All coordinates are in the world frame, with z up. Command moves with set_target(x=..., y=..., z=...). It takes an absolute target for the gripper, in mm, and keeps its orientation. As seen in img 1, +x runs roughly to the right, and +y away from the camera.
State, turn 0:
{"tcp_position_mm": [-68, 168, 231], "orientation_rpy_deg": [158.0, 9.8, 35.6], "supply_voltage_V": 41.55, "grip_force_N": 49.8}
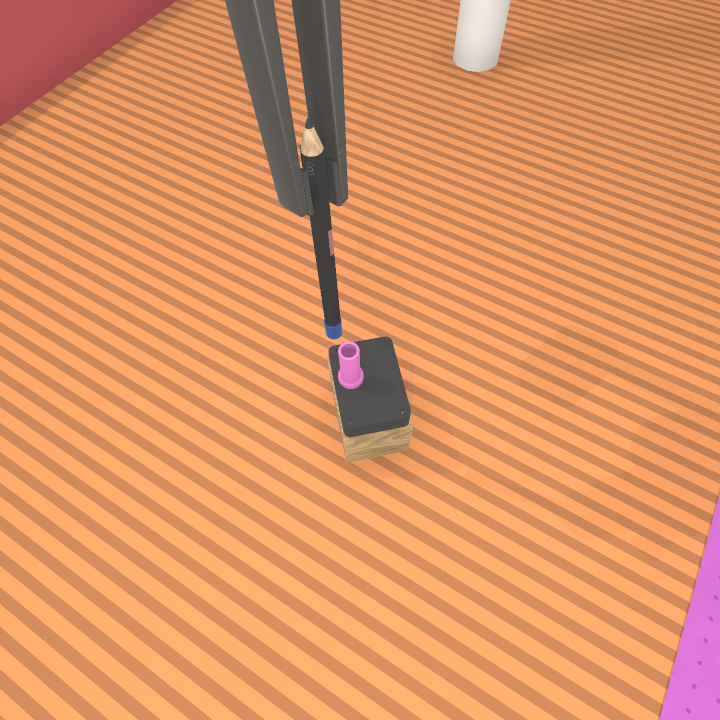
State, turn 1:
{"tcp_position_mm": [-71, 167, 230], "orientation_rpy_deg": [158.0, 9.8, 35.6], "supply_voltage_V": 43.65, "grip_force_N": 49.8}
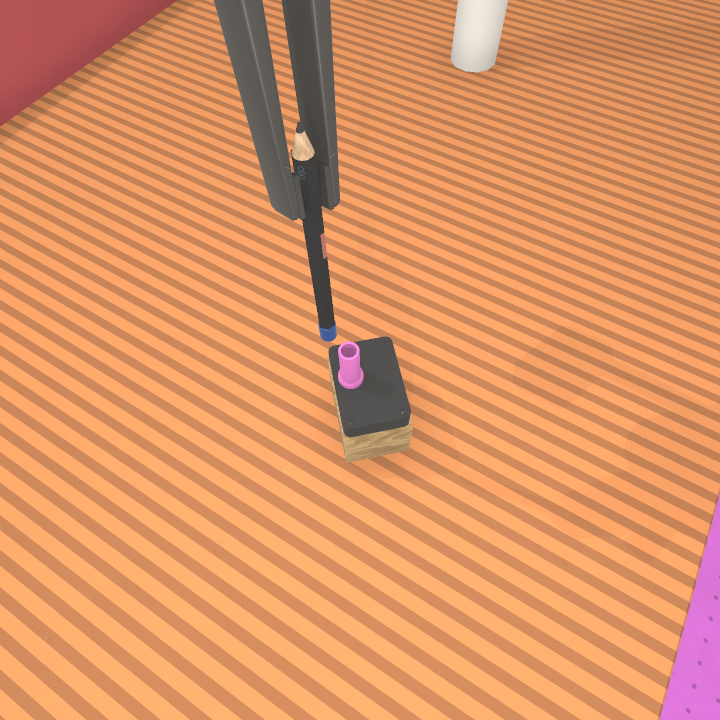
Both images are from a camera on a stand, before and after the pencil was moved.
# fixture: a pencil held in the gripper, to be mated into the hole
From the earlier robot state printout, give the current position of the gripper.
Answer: [-71, 167, 230]
